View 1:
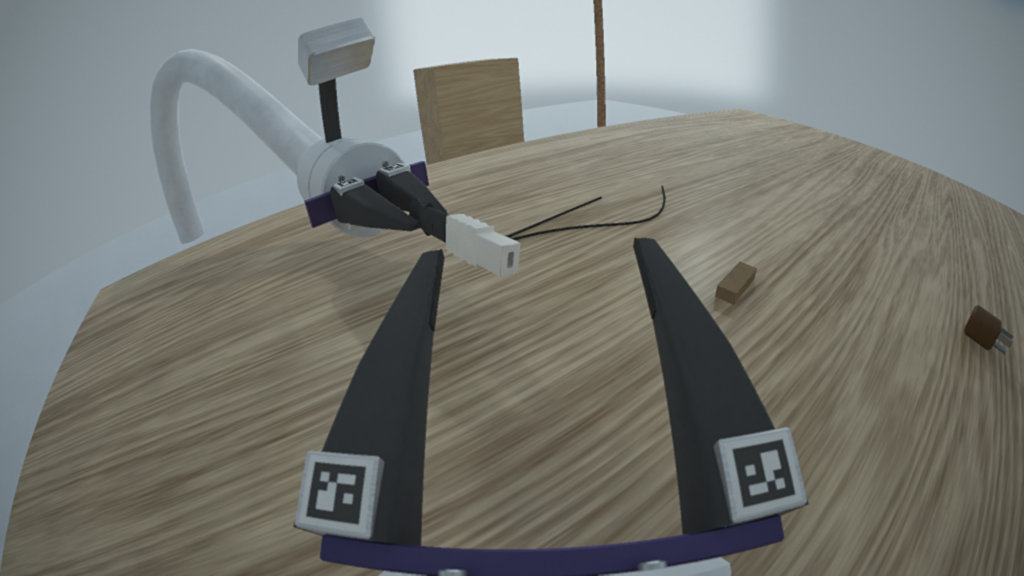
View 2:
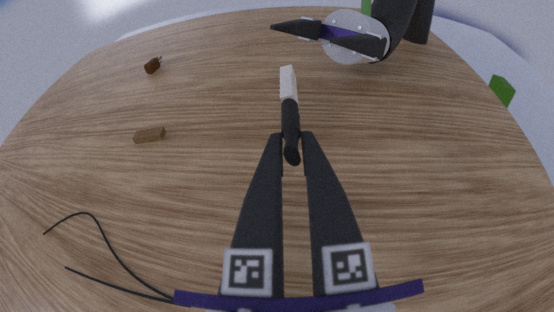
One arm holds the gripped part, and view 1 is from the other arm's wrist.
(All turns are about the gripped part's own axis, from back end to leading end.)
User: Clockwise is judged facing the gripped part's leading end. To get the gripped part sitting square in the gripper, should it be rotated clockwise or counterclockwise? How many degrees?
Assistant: 12° counterclockwise
